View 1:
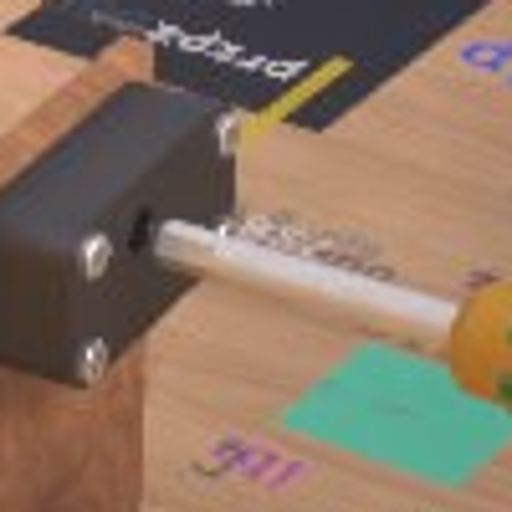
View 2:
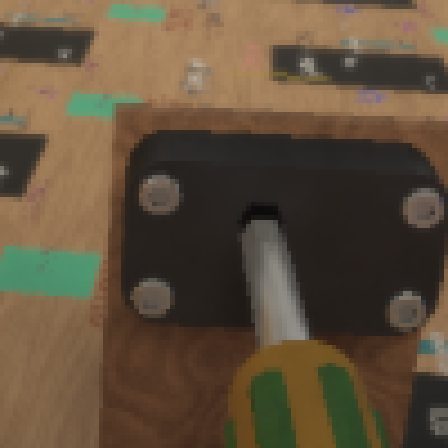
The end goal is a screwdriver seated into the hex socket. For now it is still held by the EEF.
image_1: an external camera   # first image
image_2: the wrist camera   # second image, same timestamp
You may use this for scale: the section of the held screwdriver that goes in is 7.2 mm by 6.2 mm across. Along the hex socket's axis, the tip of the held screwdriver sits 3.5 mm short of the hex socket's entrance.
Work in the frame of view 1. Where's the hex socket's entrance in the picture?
(141, 230)
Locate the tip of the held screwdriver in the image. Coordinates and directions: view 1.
(162, 241)
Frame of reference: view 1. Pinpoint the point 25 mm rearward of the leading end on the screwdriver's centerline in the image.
(312, 286)
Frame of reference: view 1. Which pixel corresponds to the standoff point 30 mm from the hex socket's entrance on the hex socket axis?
(322, 282)
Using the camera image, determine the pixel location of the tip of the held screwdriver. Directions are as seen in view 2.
(262, 236)
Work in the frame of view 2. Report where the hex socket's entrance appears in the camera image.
(261, 224)
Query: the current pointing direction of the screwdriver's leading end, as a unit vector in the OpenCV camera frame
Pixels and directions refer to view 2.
[0.00, -0.48, 0.88]
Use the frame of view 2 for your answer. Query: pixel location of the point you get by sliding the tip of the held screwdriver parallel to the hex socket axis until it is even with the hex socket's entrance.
(260, 228)
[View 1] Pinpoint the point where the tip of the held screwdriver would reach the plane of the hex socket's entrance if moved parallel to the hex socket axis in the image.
(141, 235)
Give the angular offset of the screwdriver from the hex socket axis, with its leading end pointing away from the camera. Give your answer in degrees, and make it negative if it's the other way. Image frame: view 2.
-0.8
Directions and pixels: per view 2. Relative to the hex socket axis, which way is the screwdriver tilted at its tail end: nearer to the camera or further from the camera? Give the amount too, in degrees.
0.8° further
